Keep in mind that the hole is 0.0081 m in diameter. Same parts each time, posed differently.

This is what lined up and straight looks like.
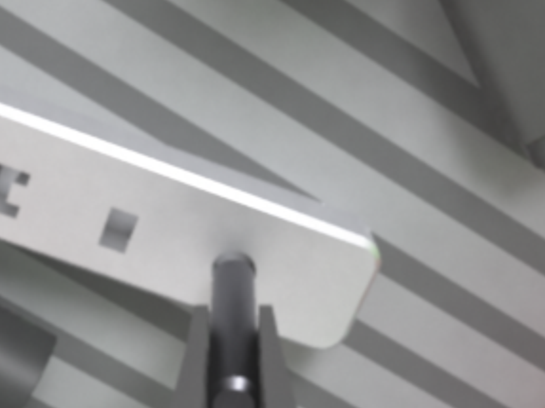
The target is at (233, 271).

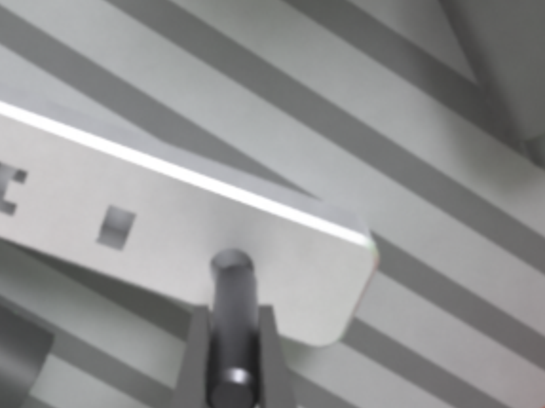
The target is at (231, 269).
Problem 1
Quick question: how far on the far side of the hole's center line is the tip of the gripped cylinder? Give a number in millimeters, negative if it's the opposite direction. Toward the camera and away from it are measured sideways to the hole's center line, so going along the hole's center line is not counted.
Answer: 2
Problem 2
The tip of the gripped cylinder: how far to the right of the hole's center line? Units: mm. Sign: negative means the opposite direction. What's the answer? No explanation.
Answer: 1
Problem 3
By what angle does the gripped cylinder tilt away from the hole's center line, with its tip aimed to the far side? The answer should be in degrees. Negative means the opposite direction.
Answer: 3
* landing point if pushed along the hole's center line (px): (236, 278)

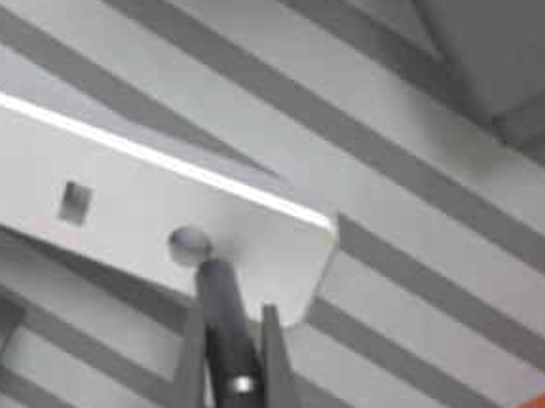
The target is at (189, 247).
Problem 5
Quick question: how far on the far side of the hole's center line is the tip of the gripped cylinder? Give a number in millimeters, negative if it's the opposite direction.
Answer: 3
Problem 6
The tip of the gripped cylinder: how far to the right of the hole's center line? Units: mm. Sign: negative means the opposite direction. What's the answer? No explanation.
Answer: 6
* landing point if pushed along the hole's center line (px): (215, 269)

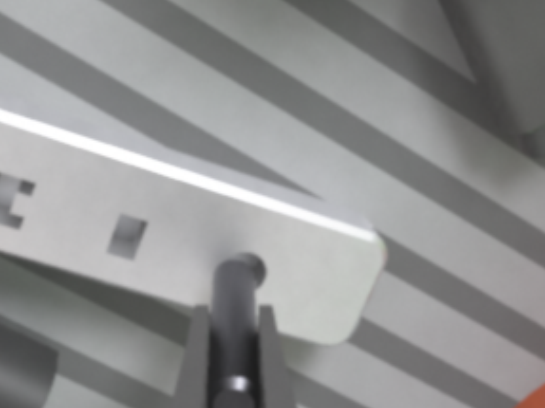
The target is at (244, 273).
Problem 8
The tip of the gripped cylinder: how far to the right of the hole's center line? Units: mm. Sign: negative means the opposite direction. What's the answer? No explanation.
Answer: -2
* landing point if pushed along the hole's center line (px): (233, 275)

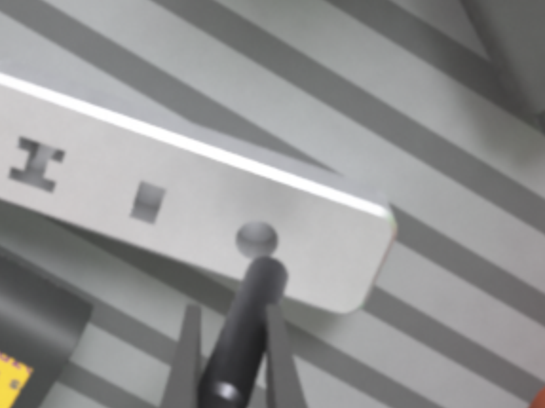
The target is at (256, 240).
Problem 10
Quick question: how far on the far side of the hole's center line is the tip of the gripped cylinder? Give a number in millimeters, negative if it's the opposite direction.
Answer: 1
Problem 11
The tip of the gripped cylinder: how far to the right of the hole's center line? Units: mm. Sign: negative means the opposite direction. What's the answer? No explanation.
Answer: 2
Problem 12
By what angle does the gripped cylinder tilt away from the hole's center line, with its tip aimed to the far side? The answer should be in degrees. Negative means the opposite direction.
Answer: -3
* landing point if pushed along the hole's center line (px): (268, 244)

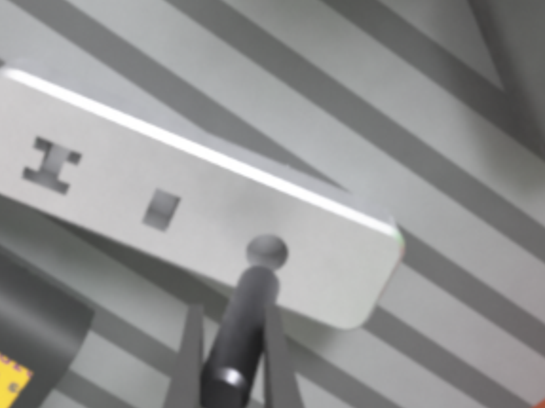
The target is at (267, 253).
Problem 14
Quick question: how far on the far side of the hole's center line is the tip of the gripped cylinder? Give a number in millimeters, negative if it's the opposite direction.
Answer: 0
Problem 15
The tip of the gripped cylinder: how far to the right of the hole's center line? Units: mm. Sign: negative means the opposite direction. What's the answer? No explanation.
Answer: -2
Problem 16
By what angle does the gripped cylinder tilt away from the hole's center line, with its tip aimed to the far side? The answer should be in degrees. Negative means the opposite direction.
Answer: 4
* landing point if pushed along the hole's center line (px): (257, 255)

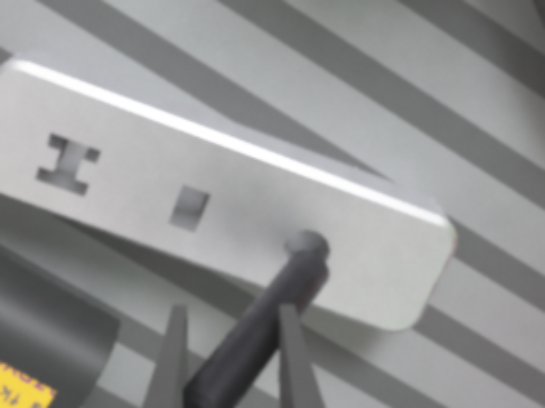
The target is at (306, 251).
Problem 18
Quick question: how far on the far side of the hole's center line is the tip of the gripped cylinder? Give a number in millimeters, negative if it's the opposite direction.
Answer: 1
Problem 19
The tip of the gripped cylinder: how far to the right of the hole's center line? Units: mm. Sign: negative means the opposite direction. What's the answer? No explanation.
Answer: 0
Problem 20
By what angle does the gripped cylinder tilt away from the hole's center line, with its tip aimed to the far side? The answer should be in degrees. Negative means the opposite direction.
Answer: -5
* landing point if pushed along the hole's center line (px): (310, 258)

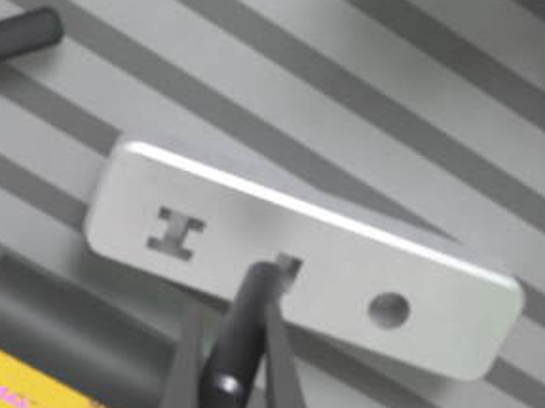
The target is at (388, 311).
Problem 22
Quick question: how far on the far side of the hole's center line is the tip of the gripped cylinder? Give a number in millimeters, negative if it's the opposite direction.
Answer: -17
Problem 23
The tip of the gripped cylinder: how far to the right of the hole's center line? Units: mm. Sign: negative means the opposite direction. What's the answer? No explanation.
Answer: -20
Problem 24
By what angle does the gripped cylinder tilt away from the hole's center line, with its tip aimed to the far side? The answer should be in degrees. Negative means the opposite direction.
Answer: 3
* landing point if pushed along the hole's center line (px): (264, 254)
